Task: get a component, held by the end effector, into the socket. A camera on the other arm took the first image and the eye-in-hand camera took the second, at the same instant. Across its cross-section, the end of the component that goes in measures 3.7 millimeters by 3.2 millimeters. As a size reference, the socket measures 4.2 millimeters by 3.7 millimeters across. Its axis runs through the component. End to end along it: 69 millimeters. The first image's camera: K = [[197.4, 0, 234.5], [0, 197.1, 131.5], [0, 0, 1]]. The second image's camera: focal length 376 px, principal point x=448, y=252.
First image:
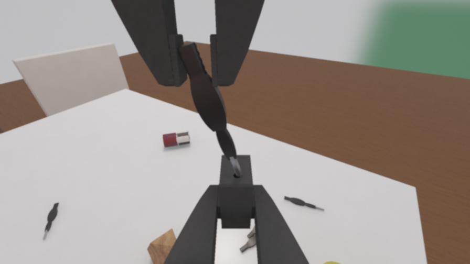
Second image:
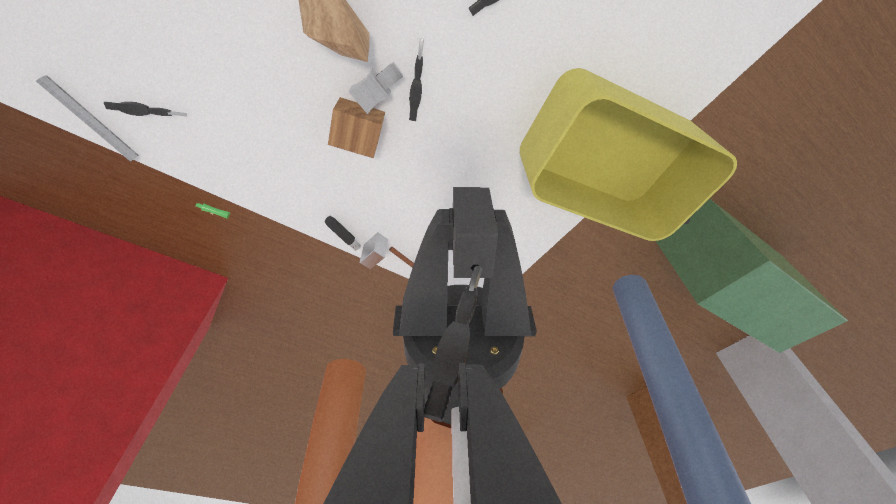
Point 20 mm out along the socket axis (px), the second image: x=478, y=301
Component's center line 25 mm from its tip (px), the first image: x=225, y=139
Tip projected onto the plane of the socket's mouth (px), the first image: x=239, y=175
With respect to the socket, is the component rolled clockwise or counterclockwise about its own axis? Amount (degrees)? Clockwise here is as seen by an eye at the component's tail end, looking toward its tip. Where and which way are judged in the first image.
Hard to tell from this view: probably between 31 degrees clockwise and 7 degrees counterclockwise. A closer look or another angle would help.
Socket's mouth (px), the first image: x=236, y=175
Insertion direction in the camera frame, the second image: [-0.01, -0.64, 0.77]
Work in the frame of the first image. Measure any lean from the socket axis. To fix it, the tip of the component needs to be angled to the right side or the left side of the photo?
It needs to be angled to the left side.
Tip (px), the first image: x=239, y=174
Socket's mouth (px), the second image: x=475, y=267
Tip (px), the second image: x=478, y=268
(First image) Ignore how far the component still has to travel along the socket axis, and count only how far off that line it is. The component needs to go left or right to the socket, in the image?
Left
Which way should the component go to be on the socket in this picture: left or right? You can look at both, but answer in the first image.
left
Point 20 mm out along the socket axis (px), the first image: x=237, y=146
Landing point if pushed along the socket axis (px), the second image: x=478, y=267
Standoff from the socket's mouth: 1 mm
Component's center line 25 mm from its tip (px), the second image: x=465, y=311
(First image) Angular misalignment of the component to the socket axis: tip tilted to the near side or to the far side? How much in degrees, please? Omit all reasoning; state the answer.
4 degrees to the far side
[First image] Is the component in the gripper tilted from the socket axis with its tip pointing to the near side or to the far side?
Far side
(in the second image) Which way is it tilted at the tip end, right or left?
right
